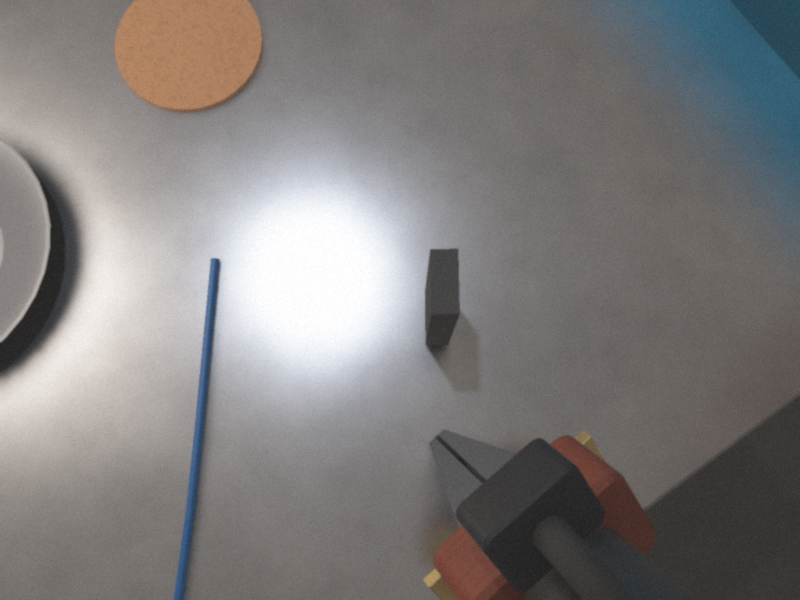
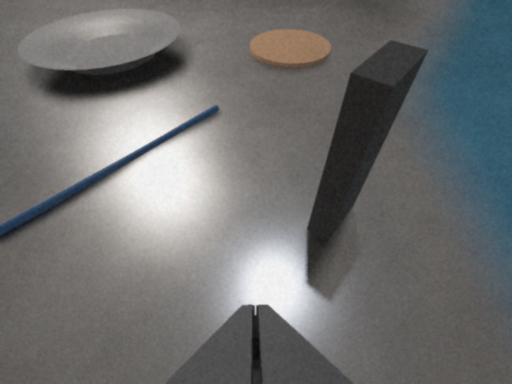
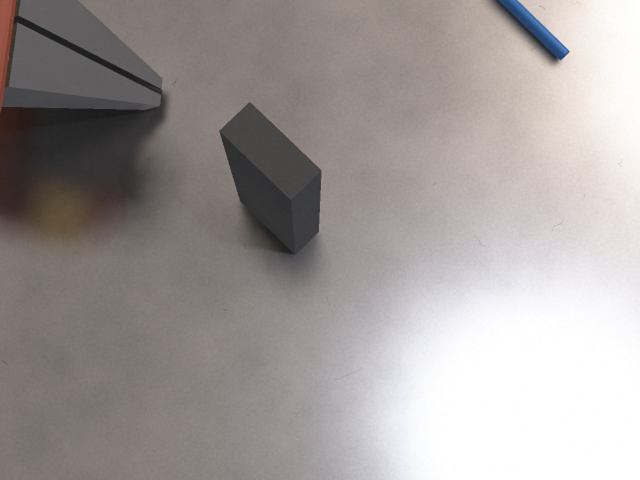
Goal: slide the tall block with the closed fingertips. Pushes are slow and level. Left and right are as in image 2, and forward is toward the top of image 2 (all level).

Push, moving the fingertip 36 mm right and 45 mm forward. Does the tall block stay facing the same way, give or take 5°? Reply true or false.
true

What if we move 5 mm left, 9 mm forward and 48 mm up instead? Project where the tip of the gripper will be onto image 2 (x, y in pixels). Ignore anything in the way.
(237, 243)
